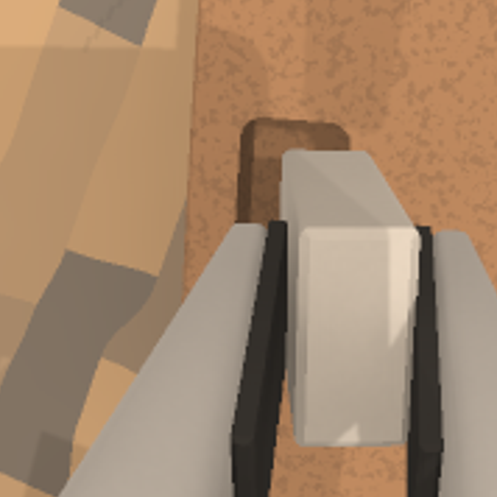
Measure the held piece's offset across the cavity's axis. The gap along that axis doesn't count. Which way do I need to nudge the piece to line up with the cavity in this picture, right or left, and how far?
Left, 4.6 mm
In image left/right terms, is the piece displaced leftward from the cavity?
No
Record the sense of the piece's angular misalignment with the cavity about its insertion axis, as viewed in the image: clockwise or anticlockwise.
anticlockwise
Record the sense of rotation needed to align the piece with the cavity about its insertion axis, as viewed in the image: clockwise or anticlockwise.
clockwise
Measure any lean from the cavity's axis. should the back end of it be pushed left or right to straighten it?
left
